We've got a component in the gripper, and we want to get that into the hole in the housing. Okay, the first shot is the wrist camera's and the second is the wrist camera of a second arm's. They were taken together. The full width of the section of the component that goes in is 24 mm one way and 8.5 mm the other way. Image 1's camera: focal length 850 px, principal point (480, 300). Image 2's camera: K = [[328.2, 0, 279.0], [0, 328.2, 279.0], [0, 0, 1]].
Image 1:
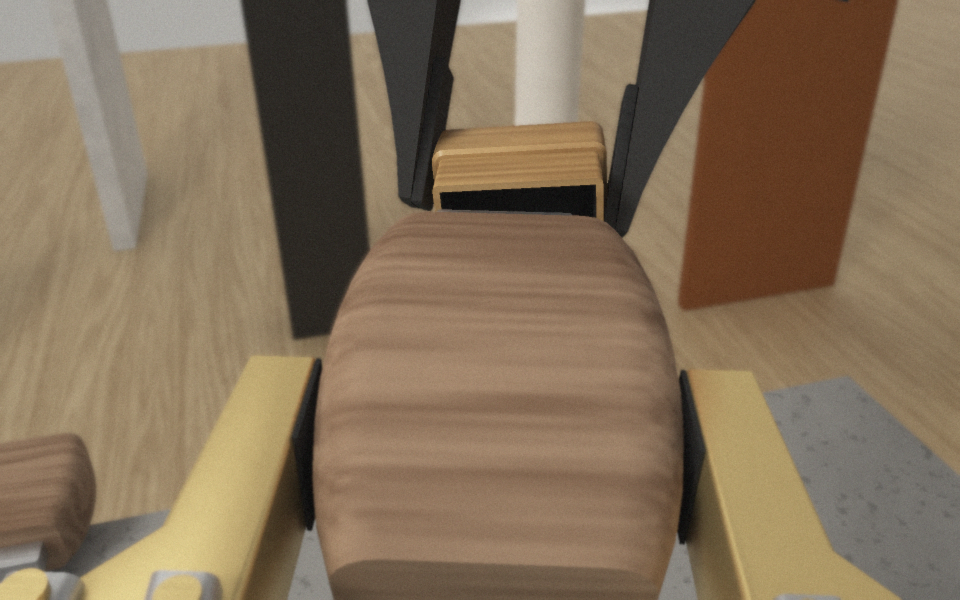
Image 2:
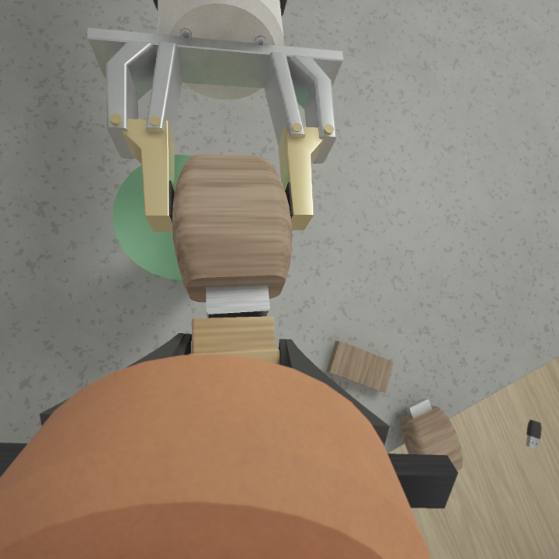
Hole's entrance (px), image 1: (519, 218)
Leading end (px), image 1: (503, 228)
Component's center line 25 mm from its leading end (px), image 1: (500, 332)
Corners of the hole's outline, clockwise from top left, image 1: (439, 192), (596, 184), (596, 244), (446, 250)
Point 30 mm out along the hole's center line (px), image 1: (514, 310)
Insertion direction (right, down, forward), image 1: [0.06, -0.53, 0.84]
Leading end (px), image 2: (238, 315)
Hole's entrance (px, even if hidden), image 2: (232, 319)
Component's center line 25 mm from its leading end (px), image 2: (234, 259)
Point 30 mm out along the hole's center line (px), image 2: (230, 244)
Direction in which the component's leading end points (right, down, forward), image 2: [0.11, 0.91, -0.40]
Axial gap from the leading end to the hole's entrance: 1 mm
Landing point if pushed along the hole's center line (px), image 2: (238, 319)
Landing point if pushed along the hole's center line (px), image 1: (504, 225)

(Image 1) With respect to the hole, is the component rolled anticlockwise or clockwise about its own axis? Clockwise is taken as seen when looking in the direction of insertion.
Clockwise

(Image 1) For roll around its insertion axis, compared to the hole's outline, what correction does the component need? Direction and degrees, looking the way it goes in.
Counterclockwise 5.6°

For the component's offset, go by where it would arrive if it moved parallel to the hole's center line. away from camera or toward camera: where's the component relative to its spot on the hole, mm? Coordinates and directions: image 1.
away from camera, 2 mm

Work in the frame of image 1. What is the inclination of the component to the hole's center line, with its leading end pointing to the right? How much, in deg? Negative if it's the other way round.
-1.6

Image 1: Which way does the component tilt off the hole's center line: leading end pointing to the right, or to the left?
Left

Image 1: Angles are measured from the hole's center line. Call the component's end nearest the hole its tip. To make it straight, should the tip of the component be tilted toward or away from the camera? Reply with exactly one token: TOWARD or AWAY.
AWAY

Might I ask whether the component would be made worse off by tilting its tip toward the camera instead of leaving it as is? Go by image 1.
Yes

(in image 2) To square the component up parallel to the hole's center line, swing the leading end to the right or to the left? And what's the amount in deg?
1.9° left

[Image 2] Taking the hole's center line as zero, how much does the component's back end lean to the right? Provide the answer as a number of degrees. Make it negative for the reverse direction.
-1.9
